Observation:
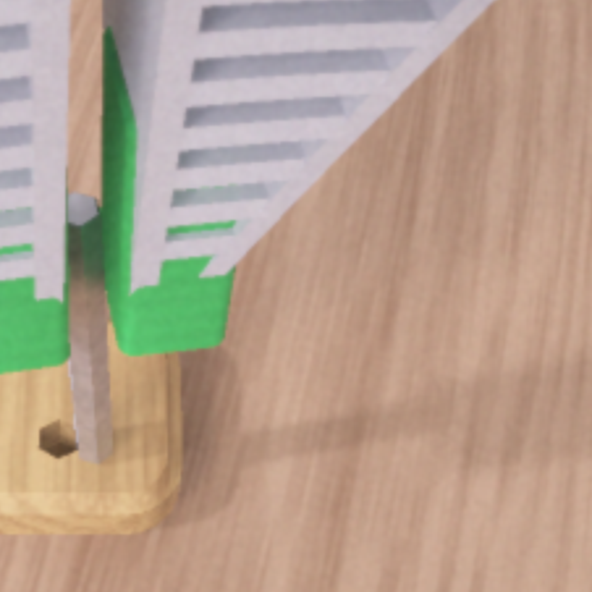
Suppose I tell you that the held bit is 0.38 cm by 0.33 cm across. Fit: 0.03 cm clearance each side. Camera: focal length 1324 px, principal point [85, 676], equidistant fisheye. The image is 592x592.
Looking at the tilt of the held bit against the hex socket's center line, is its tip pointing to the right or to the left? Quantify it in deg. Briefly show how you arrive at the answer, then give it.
Tip at [94, 448]
30 mm back along its center line: [80, 262]
If it were straight, that would be at [94, 258]
The difference has a component of 13.2 px to the left
At about 12.98 px/mm, that's 13.2 / 12.98 = 1.0 mm
Its back end leans asin(1.0 / 30) = 2° that way, so its tip points to the right
Answer: right, 2°

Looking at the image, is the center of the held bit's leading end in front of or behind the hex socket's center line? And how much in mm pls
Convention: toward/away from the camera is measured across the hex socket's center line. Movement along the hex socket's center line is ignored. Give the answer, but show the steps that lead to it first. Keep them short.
Tip at [94, 448], hex socket at [59, 438]
Gap along the axis ≈ 0.2 mm
Pushed straight in, it lands at [94, 449]
Its miss has a component of 12.1 px toward the viewer
Scale that way ≈ 8.88 px/mm
Offset = 12.1 / 8.88 = 1.4 mm
Answer: in front, 1.4 mm

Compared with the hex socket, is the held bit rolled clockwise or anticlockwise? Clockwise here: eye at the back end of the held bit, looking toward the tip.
anticlockwise
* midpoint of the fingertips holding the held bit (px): [85, 309]
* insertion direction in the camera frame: [0.01, 0.34, 0.94]
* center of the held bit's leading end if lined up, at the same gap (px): [59, 437]
